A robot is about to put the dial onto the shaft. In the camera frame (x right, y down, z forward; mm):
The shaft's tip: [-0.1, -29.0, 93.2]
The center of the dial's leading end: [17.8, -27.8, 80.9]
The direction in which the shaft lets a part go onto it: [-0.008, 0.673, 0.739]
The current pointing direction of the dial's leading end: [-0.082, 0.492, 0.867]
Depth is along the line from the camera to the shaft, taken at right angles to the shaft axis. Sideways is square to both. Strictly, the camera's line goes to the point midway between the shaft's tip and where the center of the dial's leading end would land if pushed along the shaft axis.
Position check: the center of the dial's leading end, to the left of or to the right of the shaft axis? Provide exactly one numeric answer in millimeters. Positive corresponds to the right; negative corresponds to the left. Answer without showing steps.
19
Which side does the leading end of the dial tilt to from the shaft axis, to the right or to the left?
Left
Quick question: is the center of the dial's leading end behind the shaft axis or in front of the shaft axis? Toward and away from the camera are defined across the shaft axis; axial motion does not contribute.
In front
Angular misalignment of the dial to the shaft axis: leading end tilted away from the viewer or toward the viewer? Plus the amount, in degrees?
Away, 12°
